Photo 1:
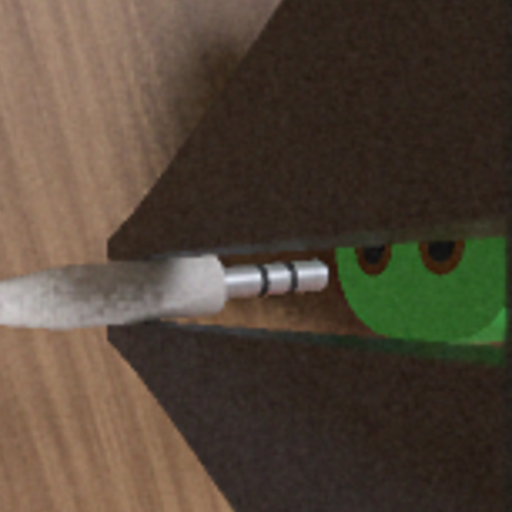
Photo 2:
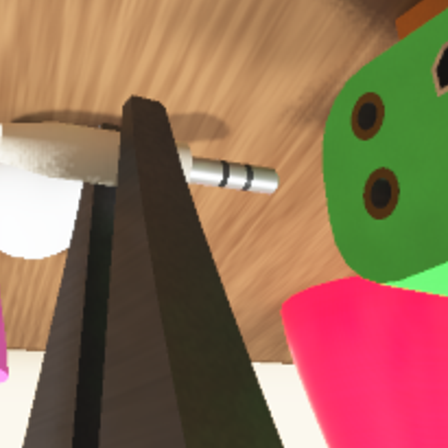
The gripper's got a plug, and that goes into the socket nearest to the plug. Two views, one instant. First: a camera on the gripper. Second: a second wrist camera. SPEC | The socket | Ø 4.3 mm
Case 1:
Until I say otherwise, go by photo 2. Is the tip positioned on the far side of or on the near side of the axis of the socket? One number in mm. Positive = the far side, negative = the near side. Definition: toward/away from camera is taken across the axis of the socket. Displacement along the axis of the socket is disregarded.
3.3
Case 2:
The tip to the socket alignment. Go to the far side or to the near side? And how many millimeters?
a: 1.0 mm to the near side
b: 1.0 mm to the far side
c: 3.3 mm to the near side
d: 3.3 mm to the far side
c
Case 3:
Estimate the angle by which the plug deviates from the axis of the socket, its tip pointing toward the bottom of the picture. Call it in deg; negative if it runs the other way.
-4
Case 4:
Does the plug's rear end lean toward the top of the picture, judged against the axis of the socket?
No
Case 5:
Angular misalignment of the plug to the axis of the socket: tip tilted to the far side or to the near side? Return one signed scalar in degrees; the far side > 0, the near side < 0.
-3
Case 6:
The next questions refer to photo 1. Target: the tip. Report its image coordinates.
x=321, y=274
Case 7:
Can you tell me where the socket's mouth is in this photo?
x=441, y=244
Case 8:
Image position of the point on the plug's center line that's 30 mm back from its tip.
x=73, y=296
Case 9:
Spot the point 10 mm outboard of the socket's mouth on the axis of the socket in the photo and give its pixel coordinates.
x=364, y=243
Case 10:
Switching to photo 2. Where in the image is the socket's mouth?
x=381, y=193
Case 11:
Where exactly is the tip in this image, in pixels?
x=274, y=181
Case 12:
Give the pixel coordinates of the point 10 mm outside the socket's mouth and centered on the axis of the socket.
x=322, y=179
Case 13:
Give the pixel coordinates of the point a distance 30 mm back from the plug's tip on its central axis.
x=64, y=151
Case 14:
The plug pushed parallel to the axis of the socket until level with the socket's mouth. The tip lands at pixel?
x=363, y=201
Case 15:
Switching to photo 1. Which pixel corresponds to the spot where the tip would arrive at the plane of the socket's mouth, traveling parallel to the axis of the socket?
x=440, y=275
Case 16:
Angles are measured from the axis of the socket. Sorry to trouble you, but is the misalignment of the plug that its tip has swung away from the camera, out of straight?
Yes
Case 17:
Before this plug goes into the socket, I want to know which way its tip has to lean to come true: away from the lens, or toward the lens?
Toward the lens
